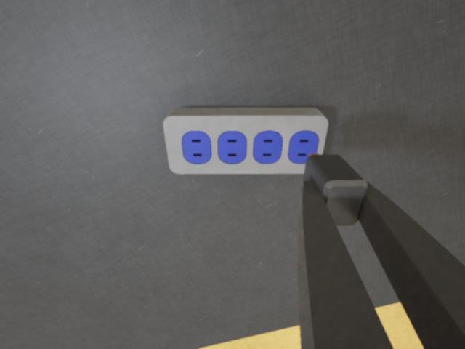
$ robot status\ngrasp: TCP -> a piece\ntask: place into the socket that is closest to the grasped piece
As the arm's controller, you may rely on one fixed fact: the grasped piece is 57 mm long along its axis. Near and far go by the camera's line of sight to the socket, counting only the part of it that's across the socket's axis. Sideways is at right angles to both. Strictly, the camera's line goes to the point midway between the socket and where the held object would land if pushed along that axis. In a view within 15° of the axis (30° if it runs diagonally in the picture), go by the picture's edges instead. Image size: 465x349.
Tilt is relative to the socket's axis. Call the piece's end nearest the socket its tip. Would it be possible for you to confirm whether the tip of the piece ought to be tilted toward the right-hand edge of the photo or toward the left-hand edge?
It ought to be tilted toward the right-hand edge.
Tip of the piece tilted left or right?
Left
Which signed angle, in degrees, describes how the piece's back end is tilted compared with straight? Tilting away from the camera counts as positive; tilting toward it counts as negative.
-2°
